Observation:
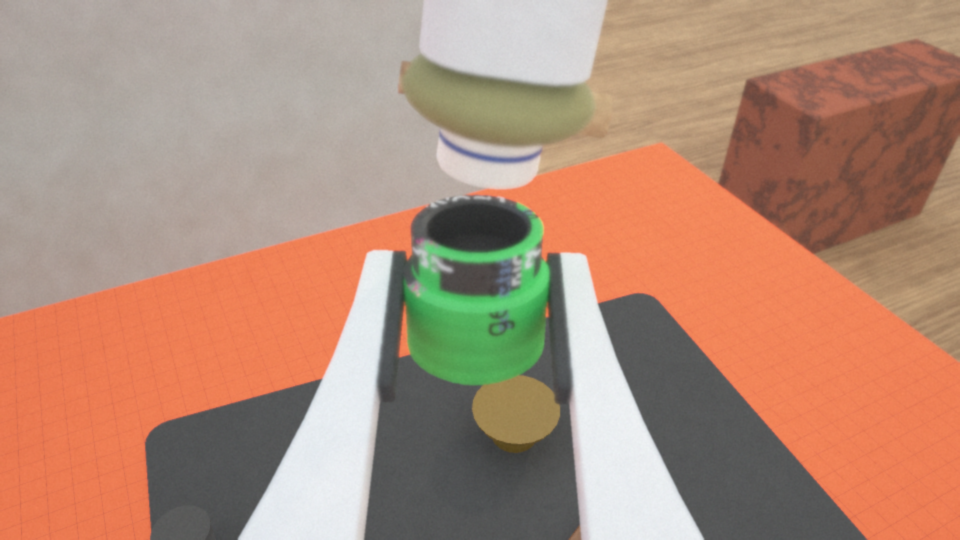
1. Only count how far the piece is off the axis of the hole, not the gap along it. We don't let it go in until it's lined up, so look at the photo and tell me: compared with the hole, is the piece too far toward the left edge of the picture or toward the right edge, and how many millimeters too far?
Toward the right edge, 1.4 mm
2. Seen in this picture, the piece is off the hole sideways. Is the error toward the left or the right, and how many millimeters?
Toward the right, 1.4 mm
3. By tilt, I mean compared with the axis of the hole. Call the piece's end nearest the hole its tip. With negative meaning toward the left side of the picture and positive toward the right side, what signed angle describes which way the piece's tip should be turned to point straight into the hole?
+8°
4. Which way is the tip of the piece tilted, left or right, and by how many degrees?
Left, 8 degrees
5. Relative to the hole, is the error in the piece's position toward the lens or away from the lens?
Away from the lens
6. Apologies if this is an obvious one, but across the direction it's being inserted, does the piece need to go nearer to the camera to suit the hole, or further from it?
nearer
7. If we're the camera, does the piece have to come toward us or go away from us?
toward us
